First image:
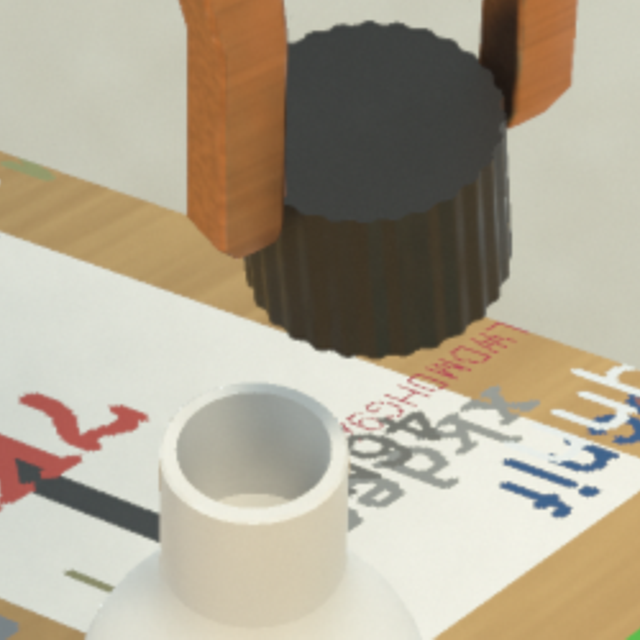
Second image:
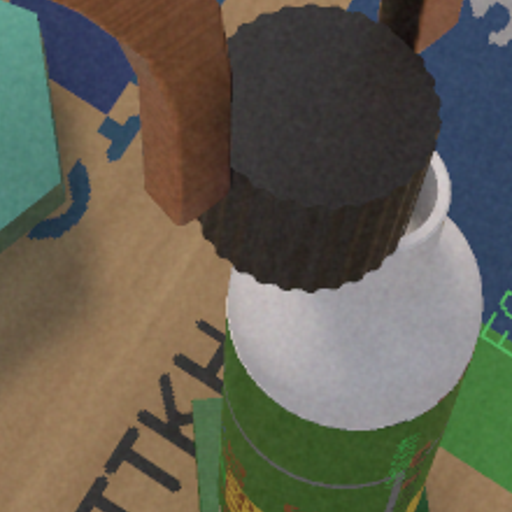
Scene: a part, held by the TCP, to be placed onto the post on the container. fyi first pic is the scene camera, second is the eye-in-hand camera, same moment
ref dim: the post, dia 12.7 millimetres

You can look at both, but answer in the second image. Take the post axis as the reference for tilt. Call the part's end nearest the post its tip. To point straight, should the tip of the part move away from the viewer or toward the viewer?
away
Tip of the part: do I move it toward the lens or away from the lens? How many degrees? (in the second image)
Away from the lens, 4°
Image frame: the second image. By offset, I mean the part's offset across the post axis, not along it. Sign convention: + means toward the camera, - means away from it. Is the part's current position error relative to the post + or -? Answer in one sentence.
The error is +.
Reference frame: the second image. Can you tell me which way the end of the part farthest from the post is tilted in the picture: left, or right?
Right
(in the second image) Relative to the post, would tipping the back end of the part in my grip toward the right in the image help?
No
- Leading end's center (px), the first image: (378, 256)
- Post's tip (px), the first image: (254, 449)
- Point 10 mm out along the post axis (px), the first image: (254, 345)
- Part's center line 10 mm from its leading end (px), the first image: (369, 153)
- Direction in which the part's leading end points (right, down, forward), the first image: [0.06, 0.72, 0.69]
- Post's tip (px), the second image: (378, 185)
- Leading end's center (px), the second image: (300, 191)
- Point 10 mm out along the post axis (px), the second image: (389, 131)
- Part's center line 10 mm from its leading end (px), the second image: (316, 125)
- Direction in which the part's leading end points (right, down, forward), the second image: [-0.08, 0.57, 0.82]
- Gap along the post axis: 12 mm
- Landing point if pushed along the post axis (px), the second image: (292, 255)
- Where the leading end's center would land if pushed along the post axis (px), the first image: (374, 385)
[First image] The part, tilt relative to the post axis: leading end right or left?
Right
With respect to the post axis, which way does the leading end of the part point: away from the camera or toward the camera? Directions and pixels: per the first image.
Away
